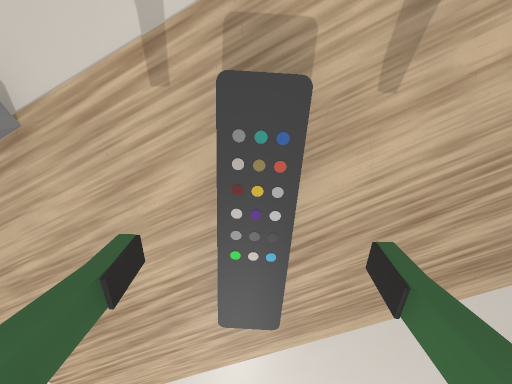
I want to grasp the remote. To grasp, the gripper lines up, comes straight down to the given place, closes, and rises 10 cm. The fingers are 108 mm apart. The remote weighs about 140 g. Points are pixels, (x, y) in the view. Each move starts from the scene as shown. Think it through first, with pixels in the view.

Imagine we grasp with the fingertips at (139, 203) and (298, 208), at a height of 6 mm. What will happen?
Way in: clear.
The fingers overlap it by 14 mm from their tips.
Width at the pads: 49 mm
Once gripped, the pads press on it head-on.
Weight: about 140 g
Center of mass: (255, 223), 11 mm horizontally from the middle of where it's gripped
The pads can hold that.
Answer: It's held firmly, and lifts cleanly.

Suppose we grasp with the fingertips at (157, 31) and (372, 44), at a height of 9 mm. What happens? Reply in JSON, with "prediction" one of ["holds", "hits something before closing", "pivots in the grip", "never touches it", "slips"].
Way in: clear.
Between the pads: nothing. They close 8 mm to the side of it.
Answer: {"prediction": "never touches it"}

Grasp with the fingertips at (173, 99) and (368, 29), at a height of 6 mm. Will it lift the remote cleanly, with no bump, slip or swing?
Way in: clear.
The fingers overlap it by 13 mm from their tips.
They only catch its edge, so the first finger pushes it aside.
Answer: No.

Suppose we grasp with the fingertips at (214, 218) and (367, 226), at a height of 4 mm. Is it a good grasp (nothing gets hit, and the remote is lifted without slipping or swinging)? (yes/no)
Way in: clear.
The fingers overlap it by 16 mm from their tips.
Width at the pads: 48 mm
Once gripped, the pads press on it head-on.
Weight: about 140 g
Center of mass: (255, 223), 2 mm horizontally from the middle of where it's gripped
The pads can hold that.
Answer: yes

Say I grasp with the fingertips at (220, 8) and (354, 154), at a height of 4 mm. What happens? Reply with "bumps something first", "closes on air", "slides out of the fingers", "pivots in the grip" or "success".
Way in: clear.
The fingers overlap it by 15 mm from their tips.
They meet a corner or a slope.
That's too steep for friction to hold.
Answer: slides out of the fingers
